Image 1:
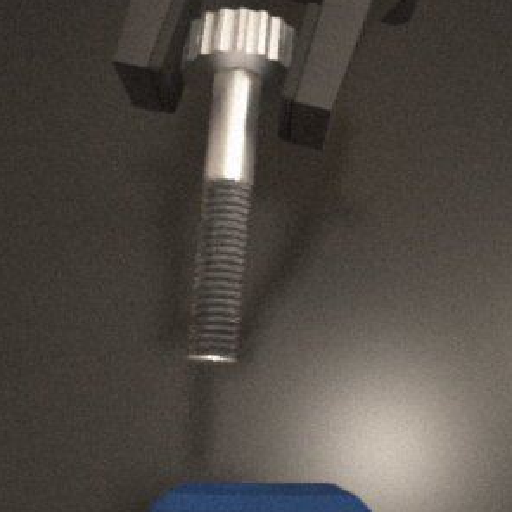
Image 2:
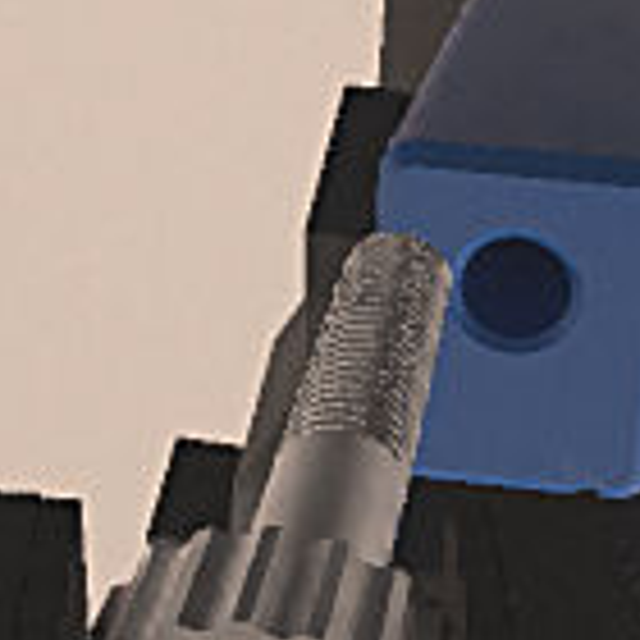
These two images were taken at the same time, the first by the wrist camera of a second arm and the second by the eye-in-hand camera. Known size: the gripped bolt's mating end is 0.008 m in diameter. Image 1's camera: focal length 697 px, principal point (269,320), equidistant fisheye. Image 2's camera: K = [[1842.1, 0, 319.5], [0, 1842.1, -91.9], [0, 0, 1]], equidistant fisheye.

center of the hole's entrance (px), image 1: (255,486)
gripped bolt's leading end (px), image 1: (211,362)
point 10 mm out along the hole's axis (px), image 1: (256,411)
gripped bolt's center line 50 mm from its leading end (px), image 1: (240,58)
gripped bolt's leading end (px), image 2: (396,279)
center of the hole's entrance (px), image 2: (514,293)
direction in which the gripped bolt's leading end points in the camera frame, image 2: [0.16, -0.25, 0.95]
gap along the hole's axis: 17.5 mm
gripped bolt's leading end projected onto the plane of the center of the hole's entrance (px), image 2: (437,190)
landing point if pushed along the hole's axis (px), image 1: (209,482)

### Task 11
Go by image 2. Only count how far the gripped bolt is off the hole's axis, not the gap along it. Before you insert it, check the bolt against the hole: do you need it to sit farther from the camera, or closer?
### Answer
Farther

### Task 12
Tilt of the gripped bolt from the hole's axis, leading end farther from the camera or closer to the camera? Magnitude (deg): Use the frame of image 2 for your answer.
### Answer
closer, 1°

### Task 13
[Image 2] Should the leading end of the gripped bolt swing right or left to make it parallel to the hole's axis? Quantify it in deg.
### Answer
right, 4°

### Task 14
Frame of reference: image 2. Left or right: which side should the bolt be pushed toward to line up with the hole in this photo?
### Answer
right

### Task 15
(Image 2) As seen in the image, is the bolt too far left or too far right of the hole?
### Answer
Too far left
